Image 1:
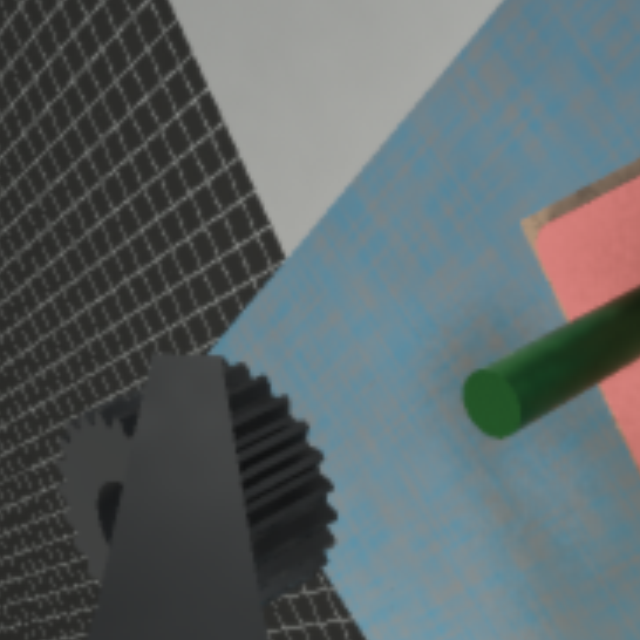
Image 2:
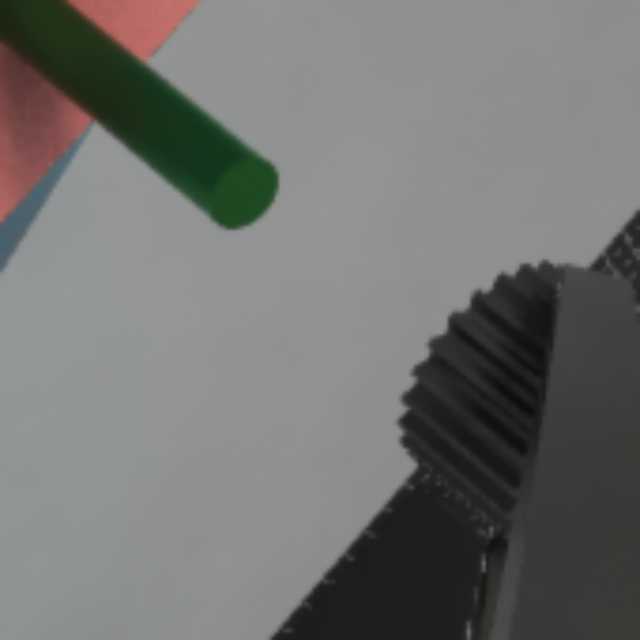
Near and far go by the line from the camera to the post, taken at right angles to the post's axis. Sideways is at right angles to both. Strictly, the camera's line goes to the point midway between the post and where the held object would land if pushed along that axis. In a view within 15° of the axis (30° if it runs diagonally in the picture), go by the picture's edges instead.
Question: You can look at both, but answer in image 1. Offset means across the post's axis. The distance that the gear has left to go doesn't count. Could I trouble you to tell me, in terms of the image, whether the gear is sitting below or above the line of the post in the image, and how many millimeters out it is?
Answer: Above, 7.8 mm
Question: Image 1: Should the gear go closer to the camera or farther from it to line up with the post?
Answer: Closer
